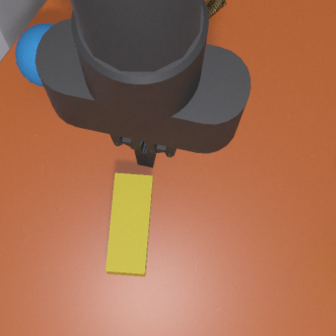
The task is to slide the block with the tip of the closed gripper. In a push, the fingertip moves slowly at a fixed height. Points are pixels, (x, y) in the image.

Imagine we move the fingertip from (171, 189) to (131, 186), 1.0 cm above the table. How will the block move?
It slides, and turns counterclockwise by about 25° (seen from above).
